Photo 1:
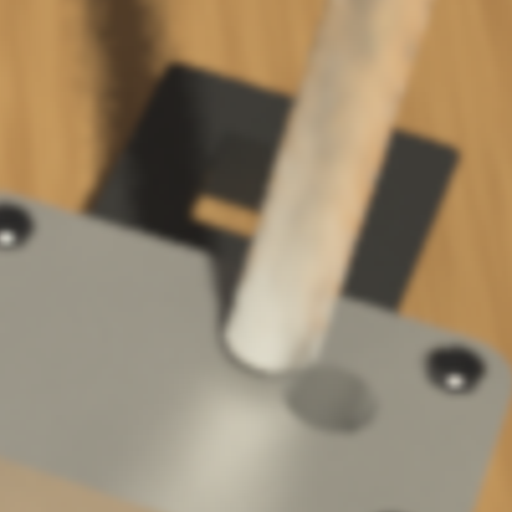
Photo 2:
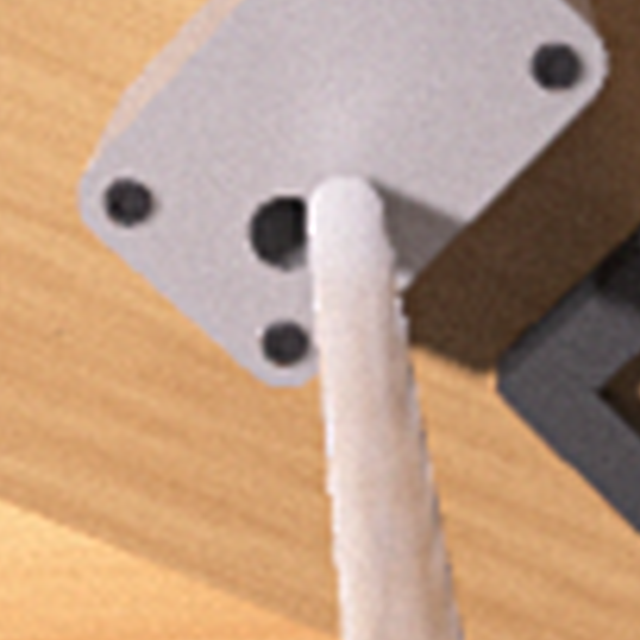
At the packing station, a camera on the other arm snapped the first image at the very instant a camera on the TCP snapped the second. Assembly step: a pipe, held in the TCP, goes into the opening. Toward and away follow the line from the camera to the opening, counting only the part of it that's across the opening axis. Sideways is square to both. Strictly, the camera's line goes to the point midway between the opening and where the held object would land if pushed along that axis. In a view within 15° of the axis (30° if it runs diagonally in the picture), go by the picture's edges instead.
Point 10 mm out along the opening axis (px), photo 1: [359, 326]

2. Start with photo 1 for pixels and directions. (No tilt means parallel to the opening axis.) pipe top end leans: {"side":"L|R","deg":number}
{"side":"L","deg":3}
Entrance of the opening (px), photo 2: [286, 233]

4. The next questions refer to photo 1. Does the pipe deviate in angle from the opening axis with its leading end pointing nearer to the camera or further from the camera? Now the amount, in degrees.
3° nearer

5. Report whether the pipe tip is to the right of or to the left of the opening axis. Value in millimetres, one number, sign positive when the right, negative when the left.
-6.7
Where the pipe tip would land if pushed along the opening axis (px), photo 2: [345, 208]
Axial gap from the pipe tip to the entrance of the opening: 2.1 mm
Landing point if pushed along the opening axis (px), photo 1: [266, 356]
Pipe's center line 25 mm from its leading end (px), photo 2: [354, 283]
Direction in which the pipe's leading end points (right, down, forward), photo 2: [-0.07, -0.42, 0.90]
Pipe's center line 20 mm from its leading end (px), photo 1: [322, 181]
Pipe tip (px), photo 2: [345, 213]

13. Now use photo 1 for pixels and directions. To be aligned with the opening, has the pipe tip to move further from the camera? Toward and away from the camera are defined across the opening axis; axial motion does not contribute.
No

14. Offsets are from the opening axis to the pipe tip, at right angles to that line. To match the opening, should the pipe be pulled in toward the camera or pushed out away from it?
Pulled in
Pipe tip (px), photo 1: [272, 341]
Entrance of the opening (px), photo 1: [329, 398]
